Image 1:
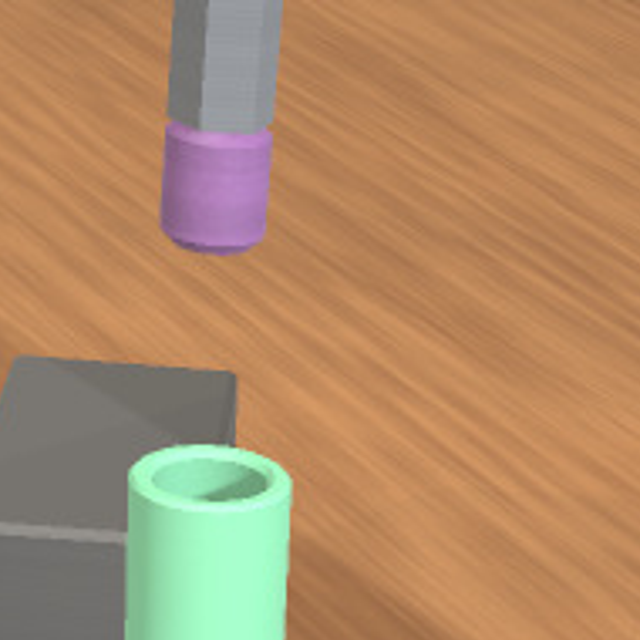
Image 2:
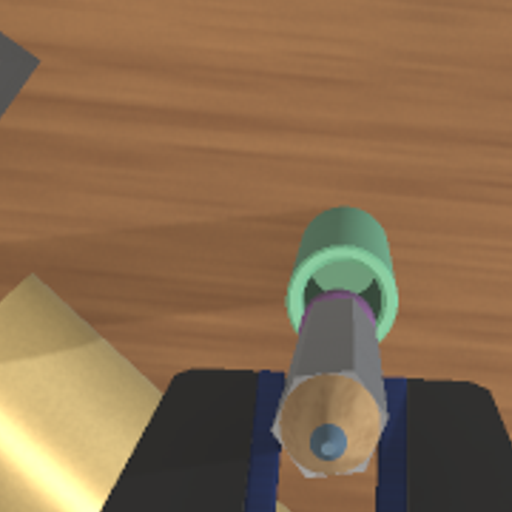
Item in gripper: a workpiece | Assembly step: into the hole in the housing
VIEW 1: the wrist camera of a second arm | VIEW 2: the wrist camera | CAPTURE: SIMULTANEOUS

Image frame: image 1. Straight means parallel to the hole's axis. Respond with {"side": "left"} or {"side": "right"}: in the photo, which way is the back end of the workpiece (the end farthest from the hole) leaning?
{"side": "right"}
